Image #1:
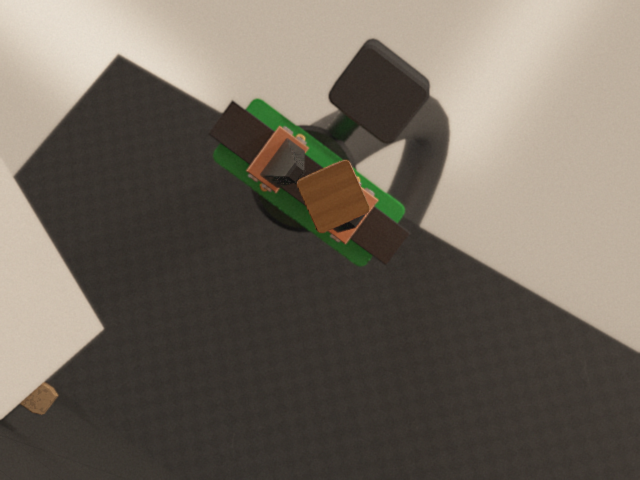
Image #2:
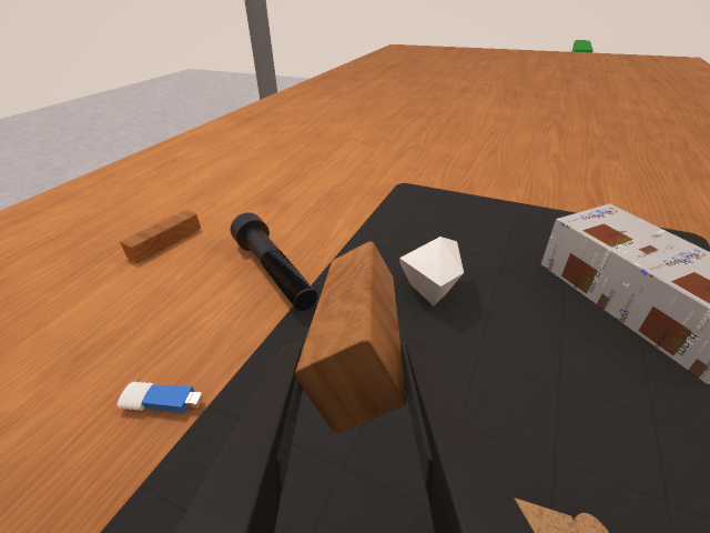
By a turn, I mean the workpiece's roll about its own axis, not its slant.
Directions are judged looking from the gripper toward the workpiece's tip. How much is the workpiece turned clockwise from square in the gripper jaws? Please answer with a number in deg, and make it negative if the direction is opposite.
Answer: -29
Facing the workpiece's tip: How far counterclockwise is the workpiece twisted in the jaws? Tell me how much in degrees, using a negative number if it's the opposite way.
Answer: -29
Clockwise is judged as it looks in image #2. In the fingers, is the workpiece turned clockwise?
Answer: no
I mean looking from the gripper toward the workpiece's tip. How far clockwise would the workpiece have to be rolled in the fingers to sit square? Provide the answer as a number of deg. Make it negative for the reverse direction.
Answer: 29
